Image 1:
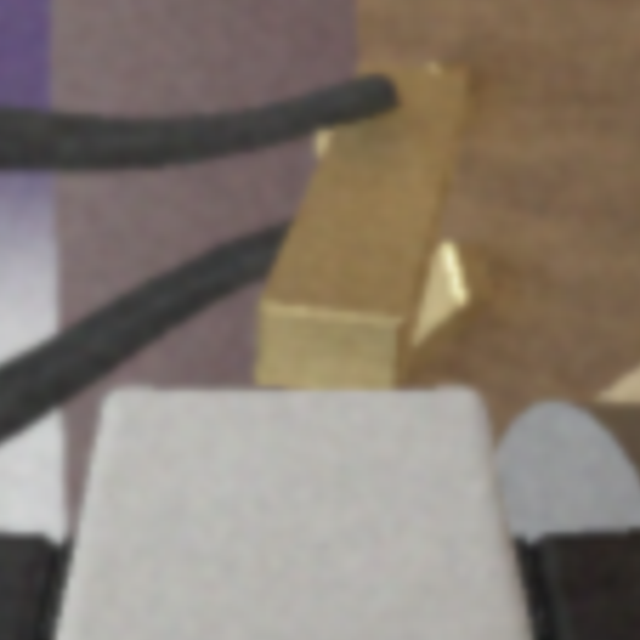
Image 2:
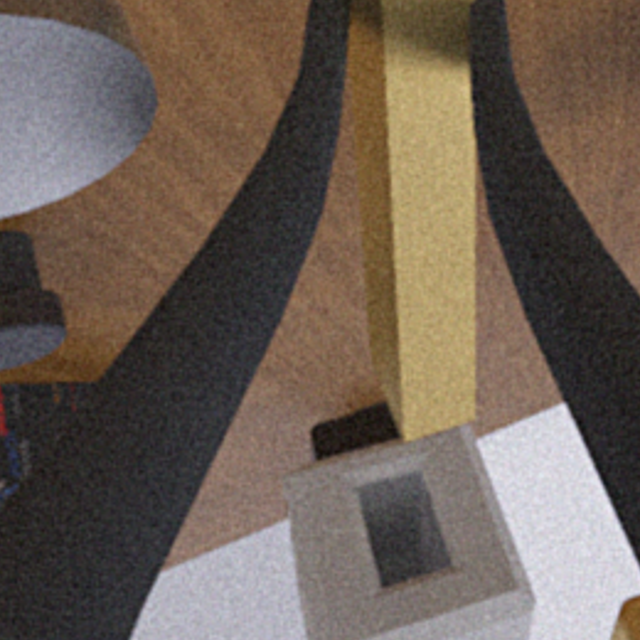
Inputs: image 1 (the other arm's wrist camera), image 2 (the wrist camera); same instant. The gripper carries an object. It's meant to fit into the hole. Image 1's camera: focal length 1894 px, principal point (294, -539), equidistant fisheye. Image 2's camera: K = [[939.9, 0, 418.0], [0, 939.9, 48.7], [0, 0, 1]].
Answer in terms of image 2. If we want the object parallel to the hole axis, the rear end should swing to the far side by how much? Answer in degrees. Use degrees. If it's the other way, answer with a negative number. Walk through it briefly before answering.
If it were straight, the object would be seen about 33° from end-on
It's seen about 42° from end-on
Its rear end leans 42 - 33 = 9° to the far side, so its leading end points to the near side
Answer: -9
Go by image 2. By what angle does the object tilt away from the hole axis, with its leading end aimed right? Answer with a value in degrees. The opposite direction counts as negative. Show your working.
Leading end at (420, 393)
50 mm back along its center line: (408, 69)
If it were straight, that would be at (429, 111)
The difference has a component of 21.3 px left
At about 9.42 px/mm, that's 21.3 / 9.42 = 2.3 mm
Its rear end leans asin(2.3 / 50) = 3° that way, so its leading end points right
Answer: 3
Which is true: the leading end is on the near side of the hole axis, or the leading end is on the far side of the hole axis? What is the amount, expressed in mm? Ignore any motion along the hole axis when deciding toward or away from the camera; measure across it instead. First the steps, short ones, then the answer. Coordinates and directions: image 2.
Image 2: leading end at (420, 393), hole at (402, 519)
Image 1: leading end at (328, 355), hole at (310, 534)
Let g be the gap along the axis, d the offset away from image 2's camera, and s the offset to the right in image 2
s ≈ 2.3 mm
In image 2 it looks 15.3 mm out along the axis: 0.44 g + 0.9 d - 0.01 s = 15.3
In image 1 it looks 2.1 mm across the axis (right is positive): 0.96 d - 0.29 s = 2.1
Solving: g = 28.9 mm, d = 2.9 mm
Answer: Far side, 2.9 mm
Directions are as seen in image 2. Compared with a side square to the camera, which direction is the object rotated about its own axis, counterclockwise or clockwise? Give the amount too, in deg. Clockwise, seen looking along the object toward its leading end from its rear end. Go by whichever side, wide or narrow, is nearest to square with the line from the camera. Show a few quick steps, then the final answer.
Across its leading end, its midline runs from (392, 402) to (449, 384)
Square to the camera, that would run from (390, 394) to (451, 391)
So it's rolled about 18° counterclockwise
Answer: Counterclockwise, 18°
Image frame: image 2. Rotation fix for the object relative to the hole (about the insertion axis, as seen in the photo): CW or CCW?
CW
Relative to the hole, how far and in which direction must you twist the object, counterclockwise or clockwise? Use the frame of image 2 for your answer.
Twist it 3° clockwise.
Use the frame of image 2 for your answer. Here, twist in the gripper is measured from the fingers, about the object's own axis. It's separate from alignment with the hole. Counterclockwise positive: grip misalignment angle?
+20°
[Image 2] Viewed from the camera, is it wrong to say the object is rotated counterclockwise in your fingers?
No
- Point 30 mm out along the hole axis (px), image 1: (307, 377)
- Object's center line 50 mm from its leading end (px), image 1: (388, 173)
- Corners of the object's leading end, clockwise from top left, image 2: (377, 367), (432, 350), (467, 420), (408, 440)
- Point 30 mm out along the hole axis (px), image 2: (403, 406)
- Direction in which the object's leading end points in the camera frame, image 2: [0.03, 0.88, 0.47]
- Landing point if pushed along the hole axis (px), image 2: (417, 501)
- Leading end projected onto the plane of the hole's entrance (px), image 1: (334, 504)
